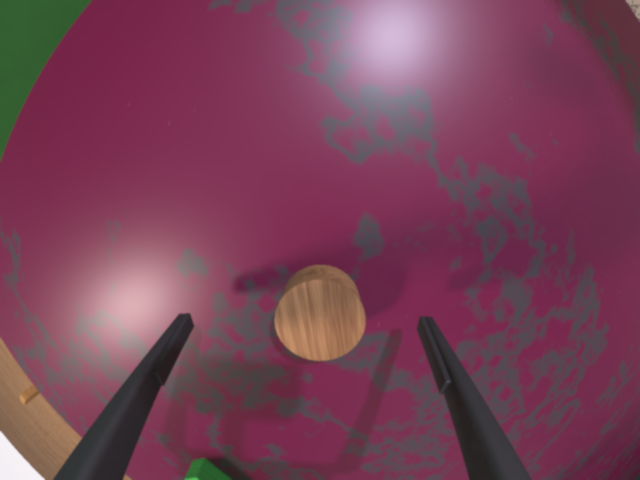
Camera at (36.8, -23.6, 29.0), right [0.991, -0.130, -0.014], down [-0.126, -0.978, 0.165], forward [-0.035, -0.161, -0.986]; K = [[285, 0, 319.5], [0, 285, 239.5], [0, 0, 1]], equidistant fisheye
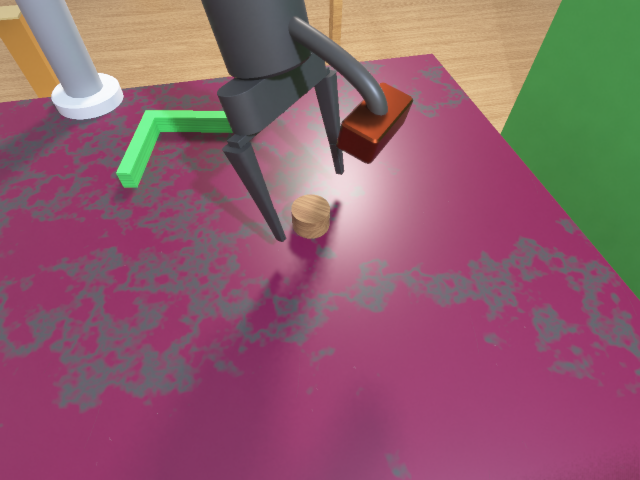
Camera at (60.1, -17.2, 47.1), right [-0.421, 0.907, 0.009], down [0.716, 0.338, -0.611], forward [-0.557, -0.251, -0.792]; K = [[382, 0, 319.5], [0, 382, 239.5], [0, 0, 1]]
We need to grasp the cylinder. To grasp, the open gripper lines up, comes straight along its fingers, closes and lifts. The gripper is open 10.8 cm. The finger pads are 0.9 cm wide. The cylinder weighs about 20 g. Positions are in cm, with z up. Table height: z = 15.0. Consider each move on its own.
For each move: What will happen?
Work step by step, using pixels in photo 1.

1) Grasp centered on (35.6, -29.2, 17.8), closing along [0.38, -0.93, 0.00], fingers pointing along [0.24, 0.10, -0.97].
Open fingertips: (246, 218) and (366, 405)
Their height above the table: 2.8 cm
Way in: clear.
Between the pads: nothing. They close 0.2 cm short of it.
Answer: The fingers miss it, and close on air.

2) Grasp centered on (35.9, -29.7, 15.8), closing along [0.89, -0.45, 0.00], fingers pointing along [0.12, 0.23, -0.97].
Open fingertips: (221, 280) and (415, 343)
Their height above the table: 0.8 cm
Way in: clear.
The fingers overlap it by 1.9 cm from their tips.
Width at the pads: 4.0 cm
Once gripped, the pads press on it head-on.
Weight: about 20 g
Center of mass: (320, 311)
The pads can hold that.
Answer: It's held firmly, and lifts cleanly.

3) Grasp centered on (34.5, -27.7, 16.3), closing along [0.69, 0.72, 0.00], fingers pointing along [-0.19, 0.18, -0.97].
Open fingertips: (231, 358) and (355, 192)
Their height above the table: 1.3 cm
Way in: clear.
The fingers overlap it by 1.4 cm from their tips.
They meet a corner or a slope.
That's too steep for friction to hold.
Answer: It slips out as the fingers close.

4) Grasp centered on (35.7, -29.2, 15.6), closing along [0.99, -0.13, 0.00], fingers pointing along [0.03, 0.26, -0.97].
Open fingertips: (214, 303) and (418, 303)
Their height above the table: 0.6 cm
Way in: clear.
The fingers overlap it by 2.1 cm from their tips.
Width at the pads: 4.0 cm
Once gripped, the pads press on it head-on.
Weight: about 20 g
Center of mass: (320, 311)
The pads can hold that.
Answer: It's held firmly, and lifts cleanly.

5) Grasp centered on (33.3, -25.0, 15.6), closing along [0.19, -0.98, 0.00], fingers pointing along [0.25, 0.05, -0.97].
Open fingertips: (221, 129) and (293, 329)
Their height above the table: 0.6 cm
Way in: a finger hits the cylinder at (288, 348).
Answer: A finger hits the cylinder on the way in.
